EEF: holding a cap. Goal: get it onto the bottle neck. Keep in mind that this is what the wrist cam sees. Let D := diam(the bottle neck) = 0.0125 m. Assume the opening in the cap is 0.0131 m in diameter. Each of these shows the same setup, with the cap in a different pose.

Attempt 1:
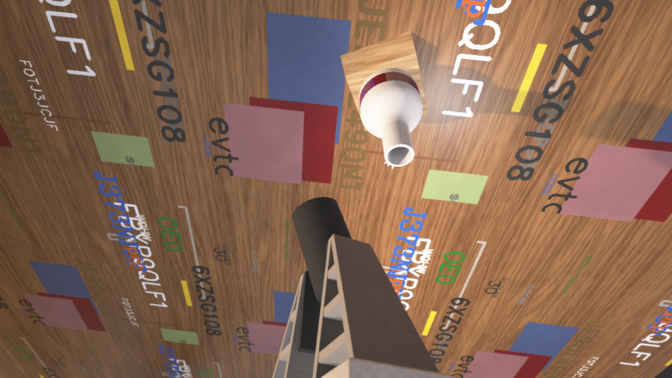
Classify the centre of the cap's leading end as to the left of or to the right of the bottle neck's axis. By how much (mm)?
Left, 34 mm
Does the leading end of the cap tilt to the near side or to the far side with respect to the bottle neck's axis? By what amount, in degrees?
Near side, 10°
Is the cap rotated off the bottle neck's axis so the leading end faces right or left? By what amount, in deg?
Left, 18°
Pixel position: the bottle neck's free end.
(399, 156)
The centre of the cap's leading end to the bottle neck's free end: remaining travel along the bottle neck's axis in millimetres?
29 mm

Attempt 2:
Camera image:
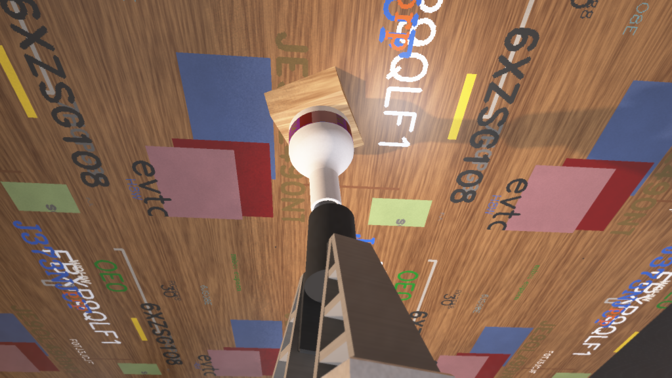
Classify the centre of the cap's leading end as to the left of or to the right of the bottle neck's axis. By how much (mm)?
Right, 2 mm
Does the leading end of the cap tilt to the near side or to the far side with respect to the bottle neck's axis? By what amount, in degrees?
Far side, 12°
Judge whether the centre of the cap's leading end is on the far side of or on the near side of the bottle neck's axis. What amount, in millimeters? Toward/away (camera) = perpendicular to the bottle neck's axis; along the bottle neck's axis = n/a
Near side, 1 mm
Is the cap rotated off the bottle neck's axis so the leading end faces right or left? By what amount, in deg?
Right, 3°
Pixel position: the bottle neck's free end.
(326, 208)
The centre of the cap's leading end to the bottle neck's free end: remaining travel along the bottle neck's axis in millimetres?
7 mm

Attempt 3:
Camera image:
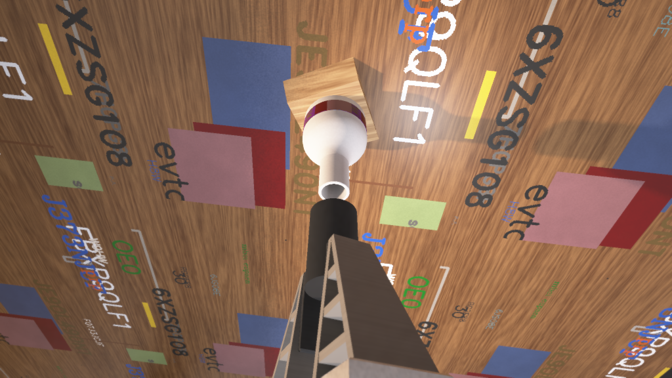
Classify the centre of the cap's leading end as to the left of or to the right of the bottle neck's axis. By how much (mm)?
0 mm
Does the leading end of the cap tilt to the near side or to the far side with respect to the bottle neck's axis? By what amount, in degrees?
0°
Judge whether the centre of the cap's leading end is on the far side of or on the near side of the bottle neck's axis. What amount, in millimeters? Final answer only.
0 mm
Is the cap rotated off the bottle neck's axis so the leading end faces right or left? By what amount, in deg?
0°
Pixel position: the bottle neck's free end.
(333, 192)
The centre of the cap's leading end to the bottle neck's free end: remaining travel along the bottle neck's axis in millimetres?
11 mm

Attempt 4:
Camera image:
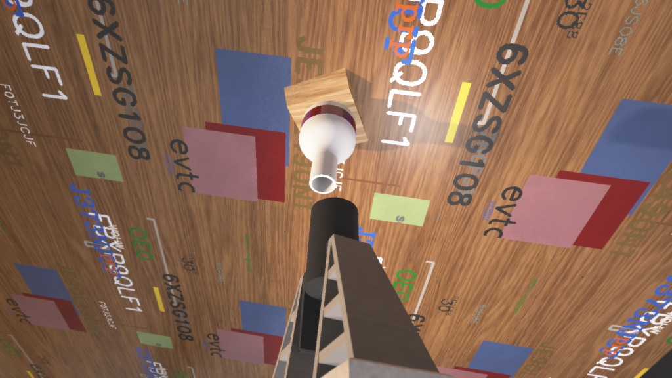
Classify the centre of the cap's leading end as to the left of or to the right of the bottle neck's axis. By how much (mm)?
Right, 6 mm
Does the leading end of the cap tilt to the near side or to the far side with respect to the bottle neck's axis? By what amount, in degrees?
Near side, 3°
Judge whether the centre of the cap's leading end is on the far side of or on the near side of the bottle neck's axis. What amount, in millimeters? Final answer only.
Near side, 14 mm
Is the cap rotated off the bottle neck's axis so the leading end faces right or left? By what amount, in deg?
Left, 2°
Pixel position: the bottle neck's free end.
(322, 184)
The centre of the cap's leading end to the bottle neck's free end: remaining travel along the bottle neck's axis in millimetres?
28 mm

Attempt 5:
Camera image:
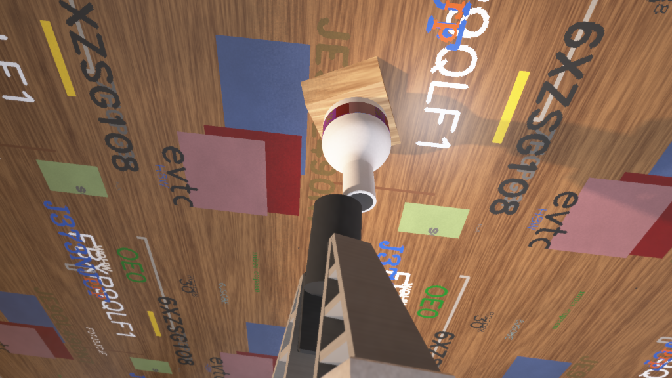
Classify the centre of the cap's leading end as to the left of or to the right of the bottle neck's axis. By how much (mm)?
Left, 8 mm
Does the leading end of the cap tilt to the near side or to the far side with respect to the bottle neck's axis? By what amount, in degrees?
Near side, 10°
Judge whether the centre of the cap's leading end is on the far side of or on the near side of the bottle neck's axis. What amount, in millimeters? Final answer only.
0 mm
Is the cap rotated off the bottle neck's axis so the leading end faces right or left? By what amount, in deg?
Right, 4°
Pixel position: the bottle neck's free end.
(359, 202)
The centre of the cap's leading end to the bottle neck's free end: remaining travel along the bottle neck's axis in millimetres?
2 mm

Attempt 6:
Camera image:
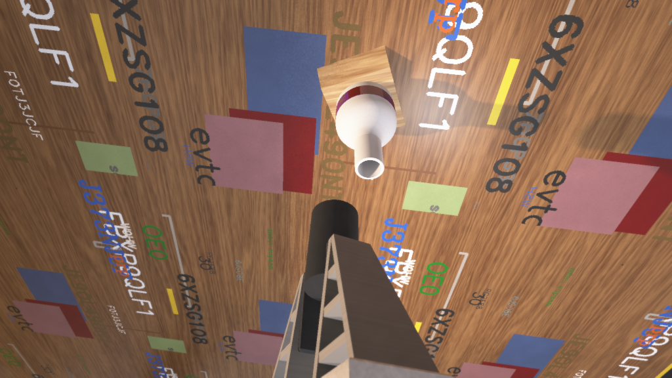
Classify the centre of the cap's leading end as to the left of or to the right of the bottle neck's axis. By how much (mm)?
Left, 14 mm
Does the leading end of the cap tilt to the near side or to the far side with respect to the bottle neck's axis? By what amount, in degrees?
Far side, 2°
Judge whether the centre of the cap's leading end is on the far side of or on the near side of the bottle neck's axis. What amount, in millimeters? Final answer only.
Far side, 1 mm
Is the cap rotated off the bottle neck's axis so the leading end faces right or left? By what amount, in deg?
Right, 1°
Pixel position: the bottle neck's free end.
(369, 169)
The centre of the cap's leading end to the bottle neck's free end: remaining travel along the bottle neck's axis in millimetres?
25 mm

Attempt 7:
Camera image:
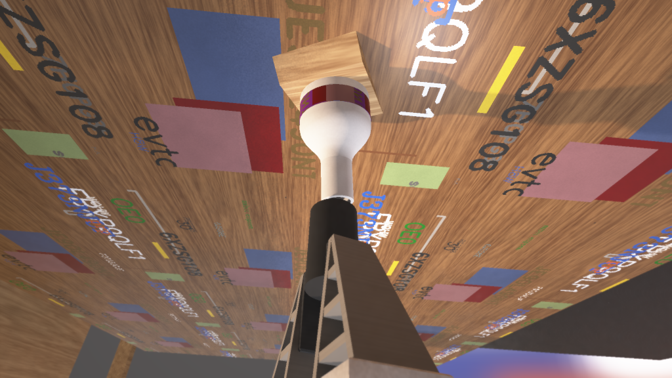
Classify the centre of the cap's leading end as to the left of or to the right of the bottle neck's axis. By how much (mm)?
Left, 2 mm
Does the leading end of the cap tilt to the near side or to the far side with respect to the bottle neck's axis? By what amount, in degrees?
Far side, 20°
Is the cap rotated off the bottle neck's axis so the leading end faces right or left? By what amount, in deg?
Right, 2°
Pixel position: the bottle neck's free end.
(337, 202)
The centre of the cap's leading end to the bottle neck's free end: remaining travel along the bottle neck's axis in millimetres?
5 mm

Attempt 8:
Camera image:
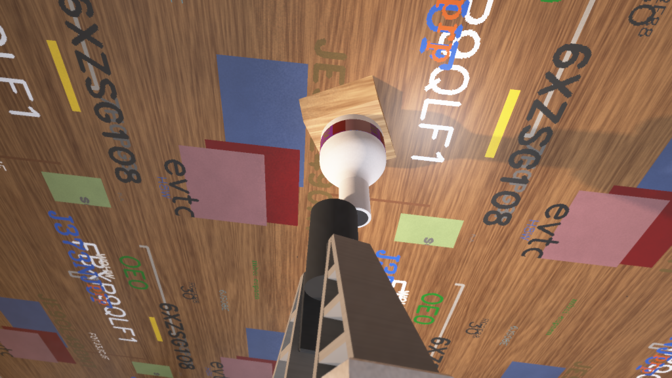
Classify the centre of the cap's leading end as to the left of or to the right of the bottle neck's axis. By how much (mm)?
Left, 8 mm
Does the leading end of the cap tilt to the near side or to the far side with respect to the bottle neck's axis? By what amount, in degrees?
0°
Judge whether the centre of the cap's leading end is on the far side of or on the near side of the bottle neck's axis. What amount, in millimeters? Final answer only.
Near side, 3 mm
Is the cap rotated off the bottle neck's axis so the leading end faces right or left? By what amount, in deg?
0°
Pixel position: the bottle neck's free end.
(355, 218)
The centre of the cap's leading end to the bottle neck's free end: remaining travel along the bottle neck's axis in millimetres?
0 mm
